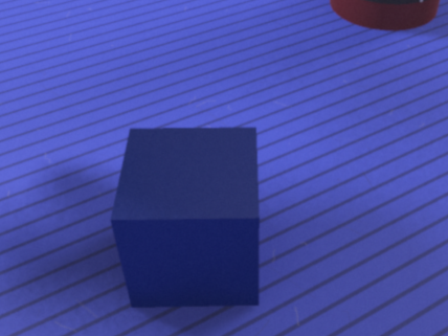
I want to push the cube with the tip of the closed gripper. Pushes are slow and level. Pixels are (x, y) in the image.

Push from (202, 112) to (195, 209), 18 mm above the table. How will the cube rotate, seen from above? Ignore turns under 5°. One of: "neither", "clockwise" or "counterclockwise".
neither
